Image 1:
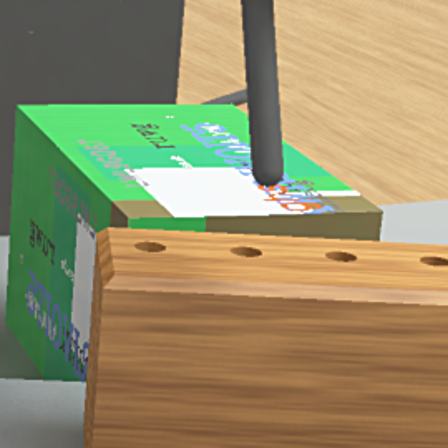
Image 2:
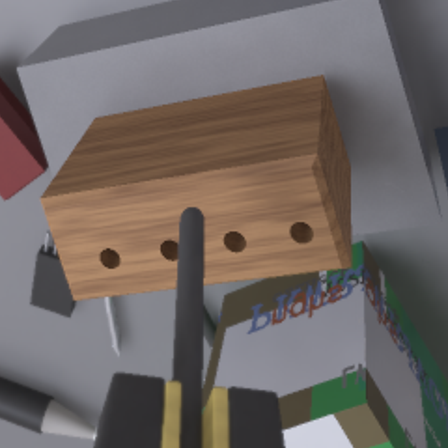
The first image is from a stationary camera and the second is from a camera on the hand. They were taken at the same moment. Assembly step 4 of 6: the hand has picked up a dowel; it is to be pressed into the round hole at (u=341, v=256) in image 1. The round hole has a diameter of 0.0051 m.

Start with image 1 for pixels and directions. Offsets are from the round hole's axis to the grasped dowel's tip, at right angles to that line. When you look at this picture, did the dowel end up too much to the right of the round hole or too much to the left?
left

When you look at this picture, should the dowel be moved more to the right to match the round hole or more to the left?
right

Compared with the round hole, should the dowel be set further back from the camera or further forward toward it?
Further back

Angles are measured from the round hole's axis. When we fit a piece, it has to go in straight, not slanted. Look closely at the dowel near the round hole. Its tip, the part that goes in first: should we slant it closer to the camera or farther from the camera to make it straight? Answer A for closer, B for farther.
B

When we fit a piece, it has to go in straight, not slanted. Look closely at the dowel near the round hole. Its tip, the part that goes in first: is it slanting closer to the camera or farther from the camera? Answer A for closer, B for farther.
A

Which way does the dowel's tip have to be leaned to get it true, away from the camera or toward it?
Away

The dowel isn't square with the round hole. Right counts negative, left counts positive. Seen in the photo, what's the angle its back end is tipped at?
10°

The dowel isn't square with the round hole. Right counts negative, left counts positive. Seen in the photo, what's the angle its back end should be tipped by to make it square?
-10°

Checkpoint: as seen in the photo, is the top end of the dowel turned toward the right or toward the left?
left
